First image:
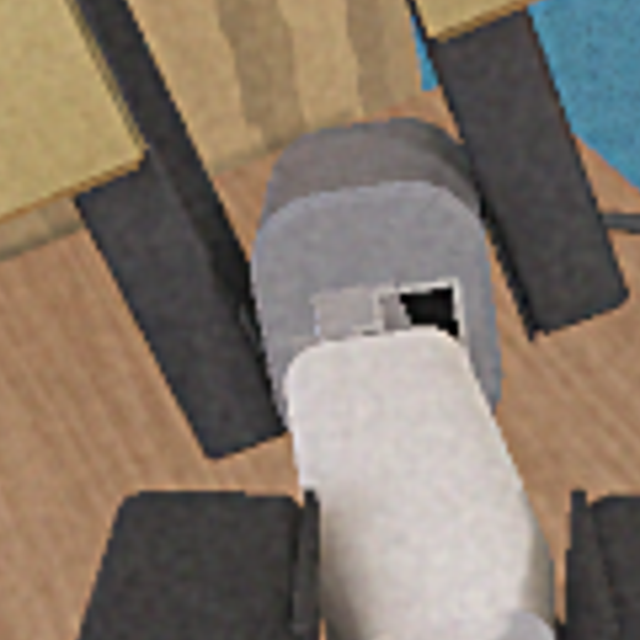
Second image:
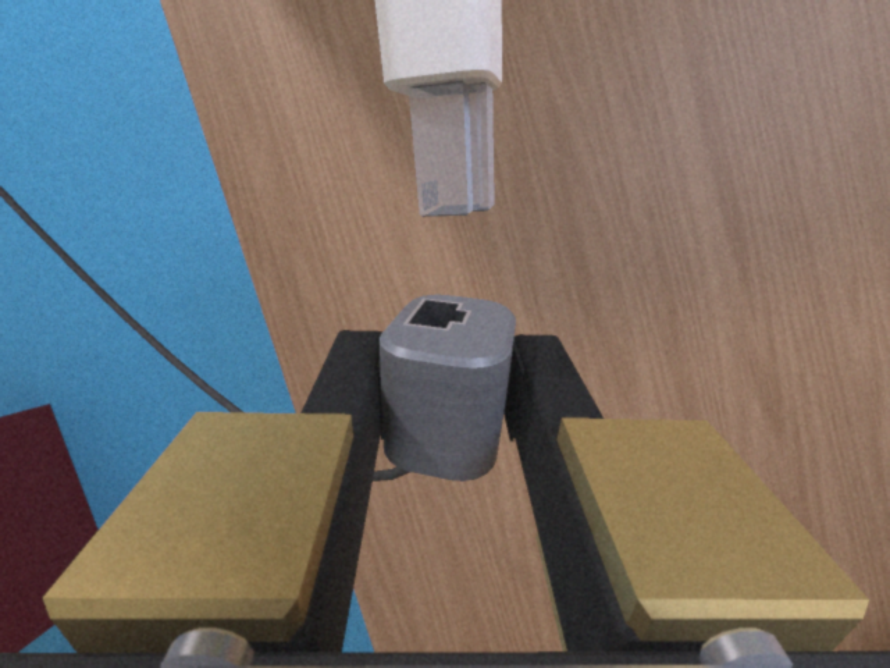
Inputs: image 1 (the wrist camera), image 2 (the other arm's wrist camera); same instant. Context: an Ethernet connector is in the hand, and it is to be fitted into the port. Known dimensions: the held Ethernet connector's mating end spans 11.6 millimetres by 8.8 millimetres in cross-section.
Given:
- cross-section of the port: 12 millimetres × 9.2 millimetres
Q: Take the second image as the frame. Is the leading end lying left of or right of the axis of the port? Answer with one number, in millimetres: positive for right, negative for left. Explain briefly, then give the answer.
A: Leading end at (453, 209), port at (434, 313)
Gap along the axis ≈ 20.4 mm
Pushed straight in, it lands at (447, 336)
Its miss has a component of 13.4 px right
Scale that way ≈ 5.64 px/mm
Offset = 13.4 / 5.64 = 2.4 mm
Answer: 2.4
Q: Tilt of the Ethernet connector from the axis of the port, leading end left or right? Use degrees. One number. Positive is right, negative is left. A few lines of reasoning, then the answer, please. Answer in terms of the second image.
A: Leading end at (453, 209)
20 mm back along its center line: (444, 41)
If it were straight, that would be at (462, 40)
The difference has a component of 17.9 px left
At about 8.16 px/mm, that's 17.9 / 8.16 = 2.2 mm
Its back end leans asin(2.2 / 20) = 6° that way, so its leading end points right
Answer: 6
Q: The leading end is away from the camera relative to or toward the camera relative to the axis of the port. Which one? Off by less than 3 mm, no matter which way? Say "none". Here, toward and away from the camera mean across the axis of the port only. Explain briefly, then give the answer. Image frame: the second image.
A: The second image: leading end at (453, 209), port at (434, 313)
The first image: leading end at (362, 354), port at (424, 350)
Let g be the gap along the axis, d the offset away from the second image's camera, and s the offset to the right in the second image
s ≈ 2.4 mm
In the second image it looks 14.9 mm out along the axis: 0.92 g + 0.4 d - 0.01 s = 14.9
In the first image it looks 0.0 mm out along the axis: 0.38 g + 0.89 d + 0.27 s = 0.0
Solving: g = 20.3 mm, d = -9.4 mm
Answer: Toward
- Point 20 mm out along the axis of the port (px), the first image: (430, 441)
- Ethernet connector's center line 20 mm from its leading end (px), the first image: (392, 461)
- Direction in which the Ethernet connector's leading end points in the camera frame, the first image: [-0.14, -0.48, 0.87]
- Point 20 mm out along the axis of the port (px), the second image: (438, 202)
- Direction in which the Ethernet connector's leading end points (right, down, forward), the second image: [0.07, 0.91, 0.41]
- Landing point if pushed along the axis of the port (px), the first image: (364, 268)
